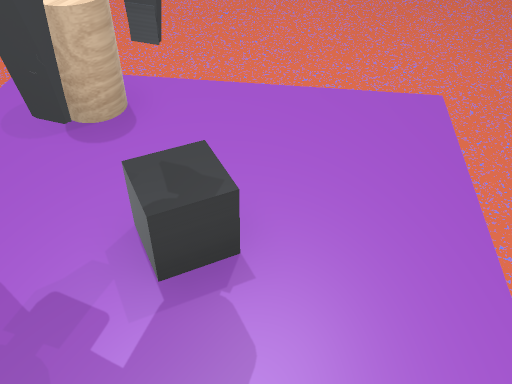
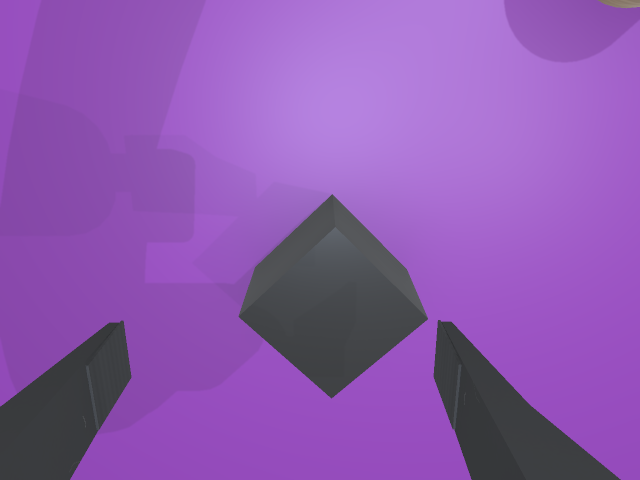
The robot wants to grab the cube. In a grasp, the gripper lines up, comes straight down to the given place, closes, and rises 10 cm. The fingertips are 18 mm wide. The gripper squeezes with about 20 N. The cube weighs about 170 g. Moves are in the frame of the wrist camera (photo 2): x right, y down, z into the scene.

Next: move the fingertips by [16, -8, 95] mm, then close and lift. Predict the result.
It's held firmly, and lifts cleanly.

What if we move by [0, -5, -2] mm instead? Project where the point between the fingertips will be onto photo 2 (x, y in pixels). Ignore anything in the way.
[280, 334]

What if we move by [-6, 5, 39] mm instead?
[274, 340]
